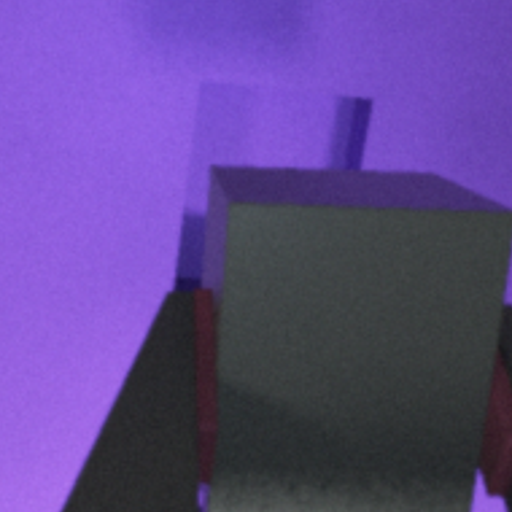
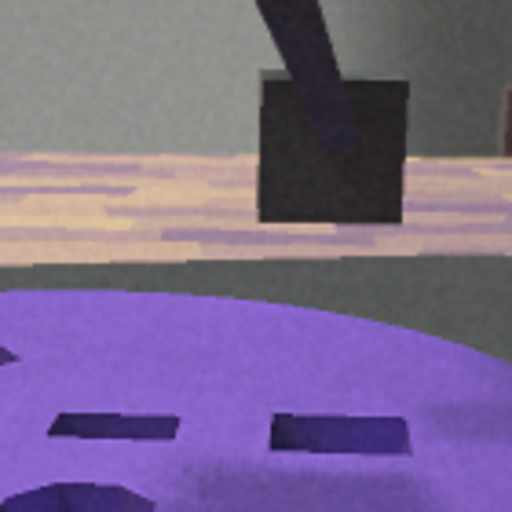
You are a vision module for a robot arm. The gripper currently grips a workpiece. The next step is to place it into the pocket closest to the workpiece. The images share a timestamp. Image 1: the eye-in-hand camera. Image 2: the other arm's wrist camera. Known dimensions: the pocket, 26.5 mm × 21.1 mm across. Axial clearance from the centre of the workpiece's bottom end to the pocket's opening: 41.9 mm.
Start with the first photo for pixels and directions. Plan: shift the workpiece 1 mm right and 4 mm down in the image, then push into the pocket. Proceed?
Not yet. That move goes the wrong way. Twist the workpiece 4 deg clockwise, as seen from its tail end. Shift the workpiece 1 mm right and 4 mm up in the image. Then guide it straight in.
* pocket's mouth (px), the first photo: [269, 199]
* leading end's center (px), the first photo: [307, 306]
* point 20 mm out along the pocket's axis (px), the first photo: [288, 224]
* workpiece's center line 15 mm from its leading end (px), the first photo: [333, 349]
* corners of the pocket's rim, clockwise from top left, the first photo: [199, 80], [373, 98], [335, 312], [172, 294]
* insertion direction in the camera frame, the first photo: [0.05, -0.33, 0.94]
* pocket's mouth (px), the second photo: [339, 433]
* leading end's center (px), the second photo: [325, 213]
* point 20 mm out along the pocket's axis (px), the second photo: [344, 332]
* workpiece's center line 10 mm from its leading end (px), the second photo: [328, 157]
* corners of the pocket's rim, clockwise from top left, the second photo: [272, 413], [406, 417], [413, 456], [267, 451]
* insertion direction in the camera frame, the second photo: [-0.01, 0.94, 0.35]
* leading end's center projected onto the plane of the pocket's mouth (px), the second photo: [317, 432]
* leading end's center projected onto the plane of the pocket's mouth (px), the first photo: [262, 232]
